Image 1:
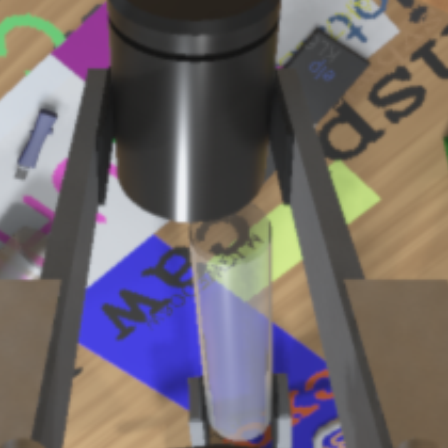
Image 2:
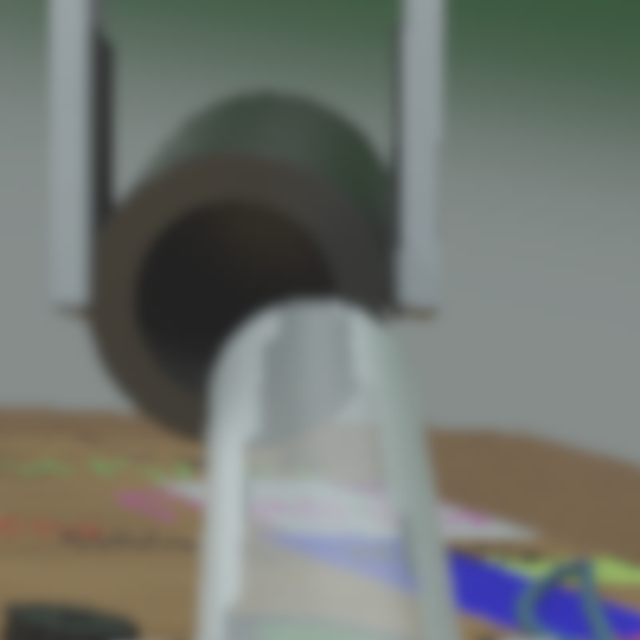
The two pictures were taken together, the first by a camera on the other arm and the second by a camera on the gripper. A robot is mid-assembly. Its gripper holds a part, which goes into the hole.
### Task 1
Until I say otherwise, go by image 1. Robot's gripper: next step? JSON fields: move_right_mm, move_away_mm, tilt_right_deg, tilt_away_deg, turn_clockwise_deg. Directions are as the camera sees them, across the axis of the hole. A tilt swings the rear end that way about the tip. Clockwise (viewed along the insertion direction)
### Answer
{"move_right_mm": -10.0, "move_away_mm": -5.4, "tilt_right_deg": -4, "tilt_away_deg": -4, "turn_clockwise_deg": 0}
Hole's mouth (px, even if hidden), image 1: [190, 168]
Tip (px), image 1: [230, 228]
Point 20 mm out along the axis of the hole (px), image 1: [189, 227]
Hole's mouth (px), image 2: [235, 303]
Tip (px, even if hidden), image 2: [313, 400]
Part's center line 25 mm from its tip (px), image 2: [318, 479]
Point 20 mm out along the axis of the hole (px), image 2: [218, 342]
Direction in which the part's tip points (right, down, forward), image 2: [0.00, -0.42, 0.91]
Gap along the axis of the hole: 25.9 mm
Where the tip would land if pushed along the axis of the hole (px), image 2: [327, 345]
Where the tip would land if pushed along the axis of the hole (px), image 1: [234, 154]

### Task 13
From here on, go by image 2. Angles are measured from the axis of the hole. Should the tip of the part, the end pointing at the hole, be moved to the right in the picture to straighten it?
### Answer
Yes

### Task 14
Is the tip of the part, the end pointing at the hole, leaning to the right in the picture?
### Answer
No
